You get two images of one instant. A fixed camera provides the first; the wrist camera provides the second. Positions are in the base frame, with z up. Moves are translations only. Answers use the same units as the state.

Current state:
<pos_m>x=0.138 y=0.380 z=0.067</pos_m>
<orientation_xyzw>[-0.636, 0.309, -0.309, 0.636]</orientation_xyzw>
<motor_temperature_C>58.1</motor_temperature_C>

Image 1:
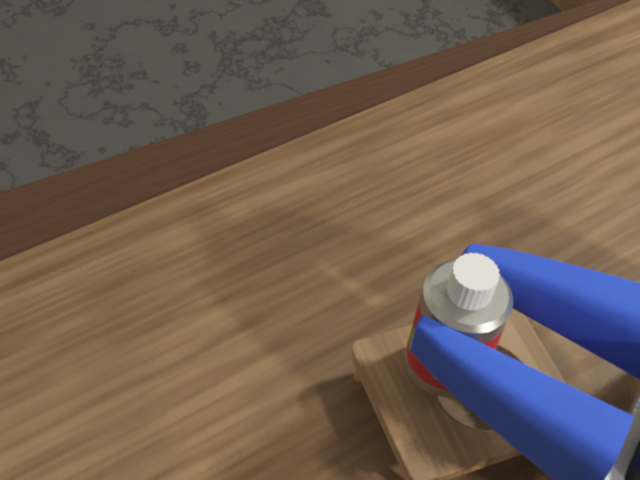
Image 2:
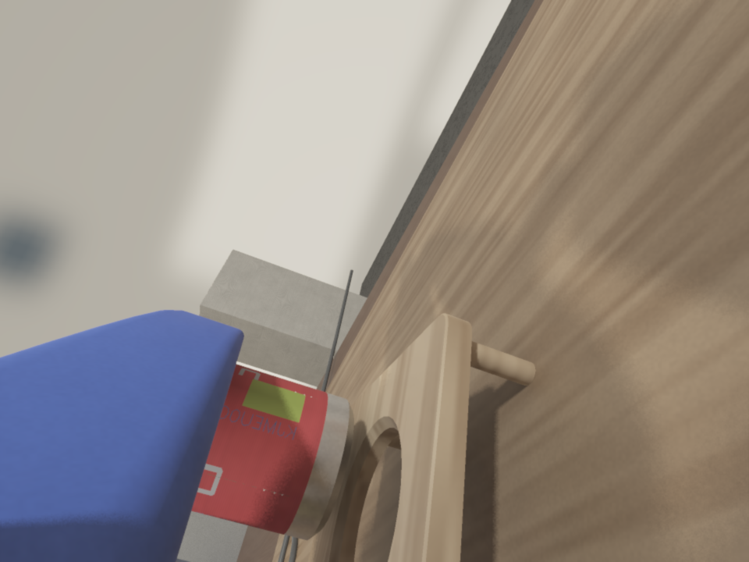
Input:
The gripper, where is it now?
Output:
x=0.138 y=0.380 z=0.067

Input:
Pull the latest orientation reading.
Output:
[-0.636, 0.309, -0.309, 0.636]

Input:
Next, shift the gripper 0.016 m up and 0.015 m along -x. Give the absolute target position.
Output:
x=0.123 y=0.380 z=0.083

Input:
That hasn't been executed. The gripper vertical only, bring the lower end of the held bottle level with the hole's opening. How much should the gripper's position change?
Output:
x=0.000 y=0.000 z=-0.005
